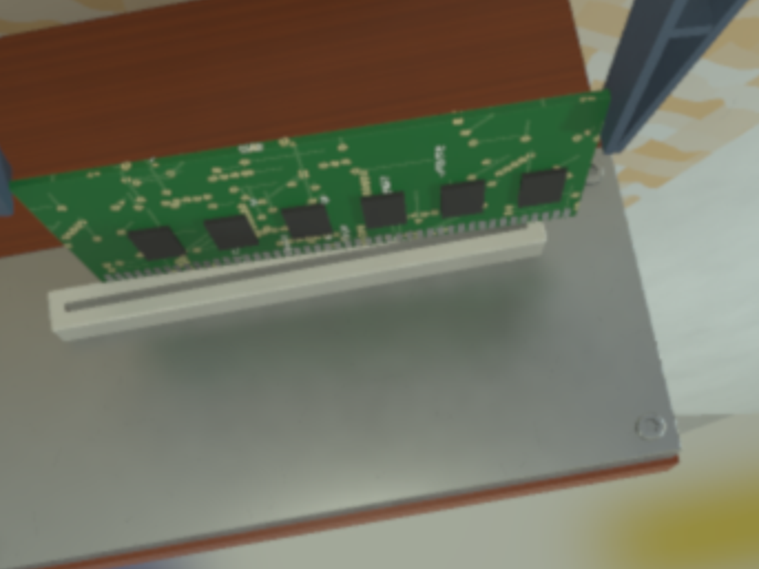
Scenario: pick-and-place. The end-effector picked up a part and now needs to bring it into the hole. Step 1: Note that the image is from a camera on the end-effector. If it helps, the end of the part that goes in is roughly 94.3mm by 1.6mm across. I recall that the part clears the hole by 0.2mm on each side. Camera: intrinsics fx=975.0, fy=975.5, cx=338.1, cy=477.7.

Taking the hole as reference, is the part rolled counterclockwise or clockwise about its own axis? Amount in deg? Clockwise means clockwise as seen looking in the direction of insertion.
clockwise, 4°

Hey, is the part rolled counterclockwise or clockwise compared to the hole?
clockwise

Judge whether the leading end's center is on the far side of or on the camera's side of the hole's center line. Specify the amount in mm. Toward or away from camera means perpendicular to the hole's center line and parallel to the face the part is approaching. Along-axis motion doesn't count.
0 mm

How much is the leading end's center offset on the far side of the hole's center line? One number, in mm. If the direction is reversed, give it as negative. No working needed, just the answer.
0

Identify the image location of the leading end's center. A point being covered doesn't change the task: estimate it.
(333, 247)

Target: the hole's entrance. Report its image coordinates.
(294, 266)

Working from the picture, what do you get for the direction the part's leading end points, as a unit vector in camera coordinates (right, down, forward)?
[0.11, 0.16, 0.98]

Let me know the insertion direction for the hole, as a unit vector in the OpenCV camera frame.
[0.06, 0.18, 0.98]

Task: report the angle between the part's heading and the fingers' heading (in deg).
7°

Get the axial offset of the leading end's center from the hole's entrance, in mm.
4 mm

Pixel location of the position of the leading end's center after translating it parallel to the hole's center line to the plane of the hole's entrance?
(334, 255)

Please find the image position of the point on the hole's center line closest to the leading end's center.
(292, 257)

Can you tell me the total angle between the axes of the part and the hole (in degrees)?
3°
